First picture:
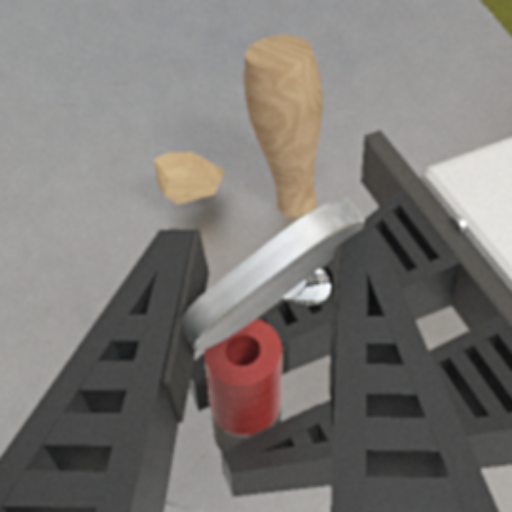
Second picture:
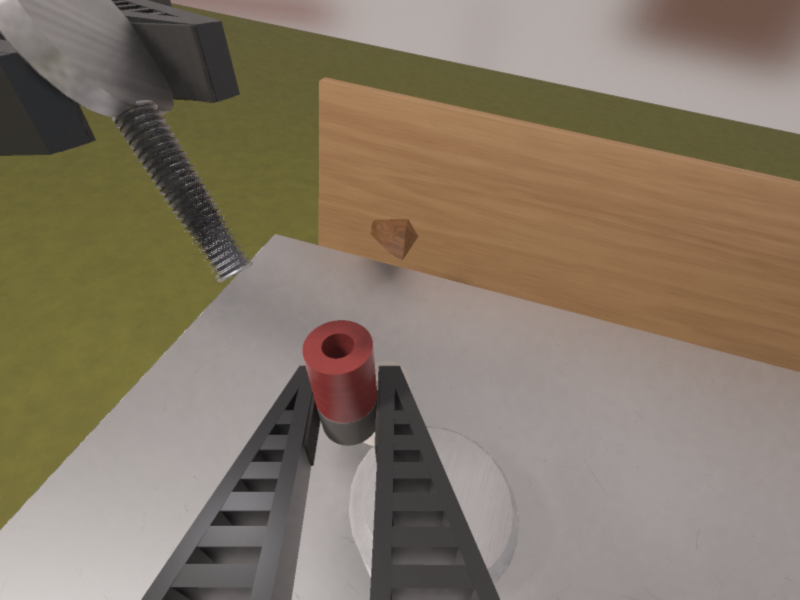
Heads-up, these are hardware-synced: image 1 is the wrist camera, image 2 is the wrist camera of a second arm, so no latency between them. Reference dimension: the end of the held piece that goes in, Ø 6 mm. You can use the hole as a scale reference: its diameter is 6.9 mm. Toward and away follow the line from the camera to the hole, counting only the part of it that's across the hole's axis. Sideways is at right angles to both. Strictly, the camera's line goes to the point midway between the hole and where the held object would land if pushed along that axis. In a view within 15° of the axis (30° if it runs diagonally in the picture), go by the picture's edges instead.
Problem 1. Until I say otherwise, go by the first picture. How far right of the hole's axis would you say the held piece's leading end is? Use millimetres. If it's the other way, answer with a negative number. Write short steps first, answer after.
Tip at (312, 286), hole at (243, 350)
Gap along the axis ≈ 27.7 mm
Pushed straight in, it lands at (309, 378)
Its miss has a component of 66.2 px right
Scale that way ≈ 5.26 px/mm
Offset = 66.2 / 5.26 = 12.6 mm
Answer: 12.6
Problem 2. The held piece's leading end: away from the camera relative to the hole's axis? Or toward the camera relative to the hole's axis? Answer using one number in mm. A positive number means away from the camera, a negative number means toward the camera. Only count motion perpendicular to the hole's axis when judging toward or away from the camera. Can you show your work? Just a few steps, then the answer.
The first picture: tip at (312, 286), hole at (243, 350)
The second picture: tip at (236, 273), hole at (337, 345)
Let g be the gap along the axis, d the offset away from the first picture's camera, and s the offset to the right in the first picture
s ≈ 12.6 mm
In the first picture it looks 9.0 mm out along the axis: 0.55 g + 0.84 d - 0.06 s = 9.0
In the second picture it looks 13.4 mm out along the axis: 0.65 g - 0.46 d - 0.61 s = 13.4
Solving: g = 27.8 mm, d = -6.6 mm
Answer: -6.6
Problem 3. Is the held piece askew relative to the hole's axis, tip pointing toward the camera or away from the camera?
Away
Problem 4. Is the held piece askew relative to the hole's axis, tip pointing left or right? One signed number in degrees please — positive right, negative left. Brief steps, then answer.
Tip at (312, 286)
30 mm back along its center line: (280, 275)
If it were straight, that would be at (316, 156)
The difference has a component of 40.5 px left
At about 7.25 px/mm, that's 40.5 / 7.25 = 5.6 mm
Its tail end leans asin(5.6 / 30) = 11° that way, so its tip points right
Answer: 11
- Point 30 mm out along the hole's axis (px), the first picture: (237, 249)
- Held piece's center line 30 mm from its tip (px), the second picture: (108, 70)
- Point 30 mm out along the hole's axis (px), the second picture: (316, 225)
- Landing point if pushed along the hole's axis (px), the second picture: (276, 381)
